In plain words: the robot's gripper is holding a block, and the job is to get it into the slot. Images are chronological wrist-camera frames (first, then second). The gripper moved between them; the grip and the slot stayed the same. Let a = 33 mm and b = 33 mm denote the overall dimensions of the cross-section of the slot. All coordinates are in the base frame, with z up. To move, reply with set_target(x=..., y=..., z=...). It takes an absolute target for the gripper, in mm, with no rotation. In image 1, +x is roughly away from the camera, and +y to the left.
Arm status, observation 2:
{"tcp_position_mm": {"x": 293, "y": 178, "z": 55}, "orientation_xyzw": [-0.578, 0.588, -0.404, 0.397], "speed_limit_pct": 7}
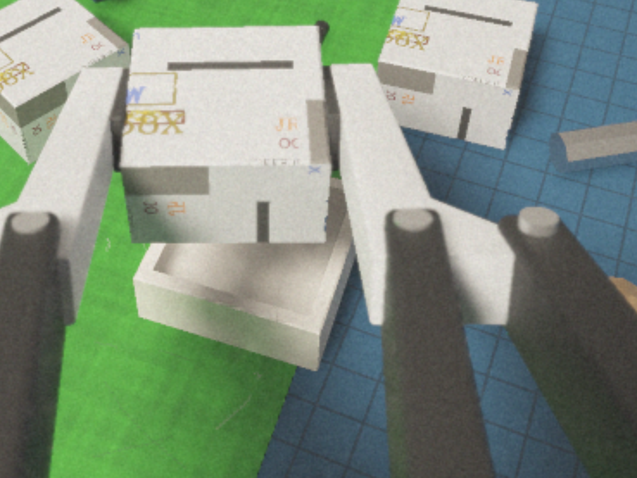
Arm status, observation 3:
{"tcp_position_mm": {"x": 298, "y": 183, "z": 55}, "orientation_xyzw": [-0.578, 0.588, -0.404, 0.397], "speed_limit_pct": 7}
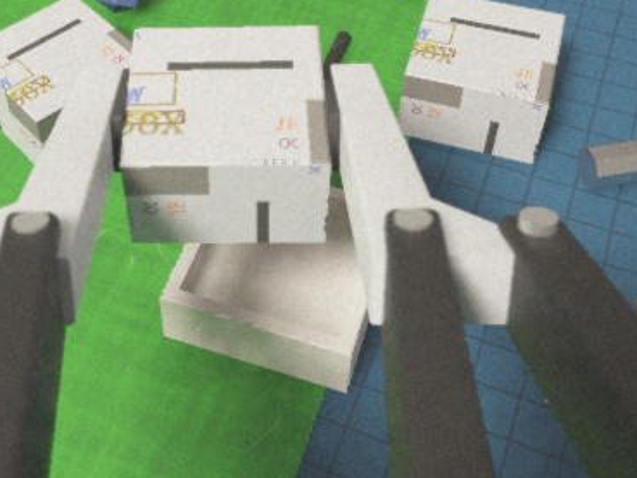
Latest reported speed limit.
7%
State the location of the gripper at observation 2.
{"x": 293, "y": 178, "z": 55}
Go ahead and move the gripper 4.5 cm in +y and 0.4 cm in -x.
set_target(x=294, y=228, z=55)
